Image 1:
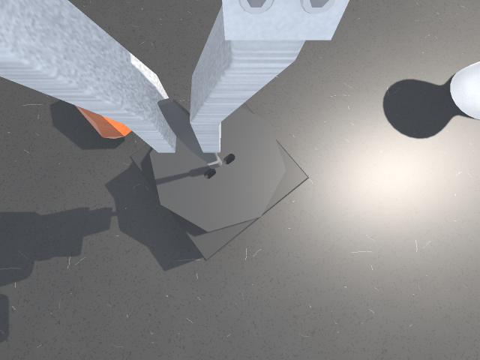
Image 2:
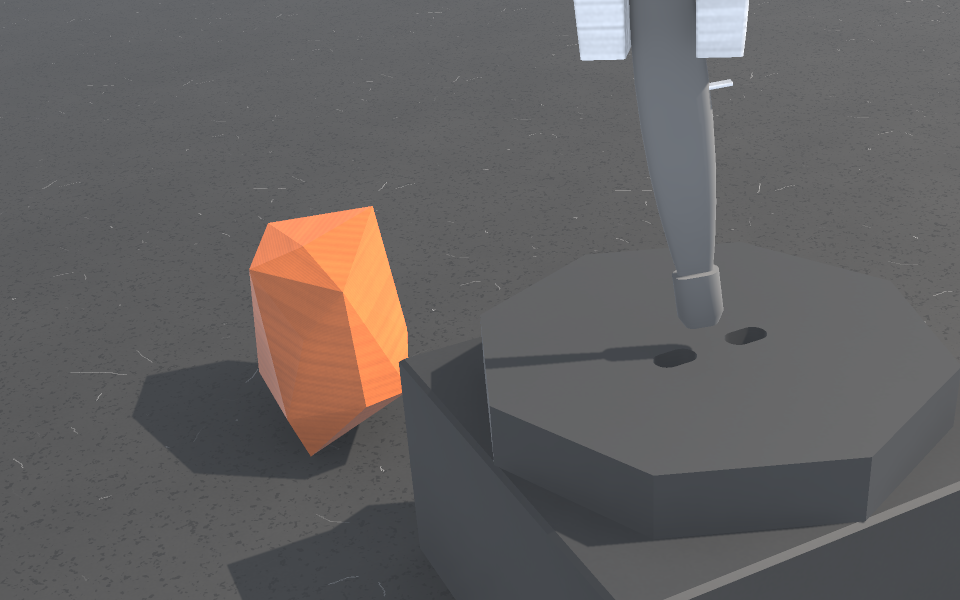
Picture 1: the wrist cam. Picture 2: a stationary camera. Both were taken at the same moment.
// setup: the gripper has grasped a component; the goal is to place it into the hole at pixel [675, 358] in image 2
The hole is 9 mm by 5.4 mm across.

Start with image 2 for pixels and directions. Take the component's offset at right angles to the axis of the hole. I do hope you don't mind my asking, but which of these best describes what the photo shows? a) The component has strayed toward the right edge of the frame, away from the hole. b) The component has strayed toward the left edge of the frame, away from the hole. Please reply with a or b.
a
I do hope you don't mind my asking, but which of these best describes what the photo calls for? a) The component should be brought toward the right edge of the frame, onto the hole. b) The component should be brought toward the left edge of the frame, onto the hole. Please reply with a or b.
b
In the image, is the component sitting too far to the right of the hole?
Yes
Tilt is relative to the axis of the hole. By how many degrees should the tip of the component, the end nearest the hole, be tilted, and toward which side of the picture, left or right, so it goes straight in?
7° to the left
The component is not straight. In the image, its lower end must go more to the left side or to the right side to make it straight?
left
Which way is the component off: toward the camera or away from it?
Away from the camera, 4.1 mm.
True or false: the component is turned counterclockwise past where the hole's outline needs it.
False
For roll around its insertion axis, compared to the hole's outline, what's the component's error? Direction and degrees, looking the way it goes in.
Clockwise 25°
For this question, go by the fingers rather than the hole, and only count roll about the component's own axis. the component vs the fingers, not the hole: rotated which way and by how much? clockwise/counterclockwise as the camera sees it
counterclockwise, 13°
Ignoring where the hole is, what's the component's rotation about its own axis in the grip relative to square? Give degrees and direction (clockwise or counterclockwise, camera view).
13° counterclockwise
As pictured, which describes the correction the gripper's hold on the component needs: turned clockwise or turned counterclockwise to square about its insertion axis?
It needs to be turned clockwise.
